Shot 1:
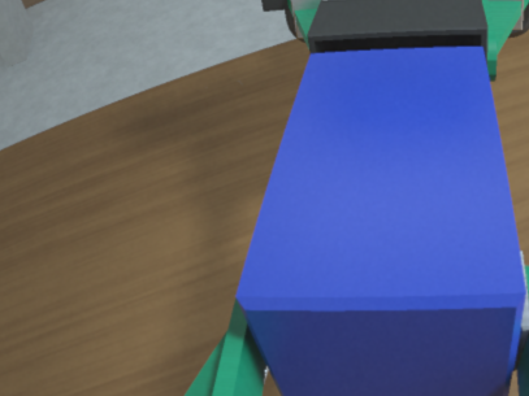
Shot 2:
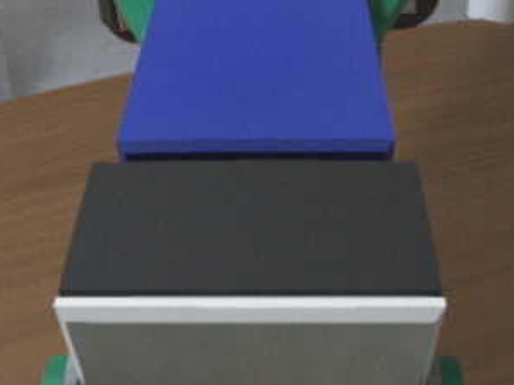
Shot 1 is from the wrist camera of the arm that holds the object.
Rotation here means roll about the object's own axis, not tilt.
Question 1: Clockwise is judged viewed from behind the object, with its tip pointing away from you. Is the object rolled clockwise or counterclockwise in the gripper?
counterclockwise

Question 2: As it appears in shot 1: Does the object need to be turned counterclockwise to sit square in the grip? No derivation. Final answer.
no

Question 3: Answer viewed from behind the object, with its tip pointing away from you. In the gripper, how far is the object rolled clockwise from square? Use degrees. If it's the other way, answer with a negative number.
-4

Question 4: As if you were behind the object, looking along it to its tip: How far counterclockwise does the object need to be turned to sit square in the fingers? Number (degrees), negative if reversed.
-4
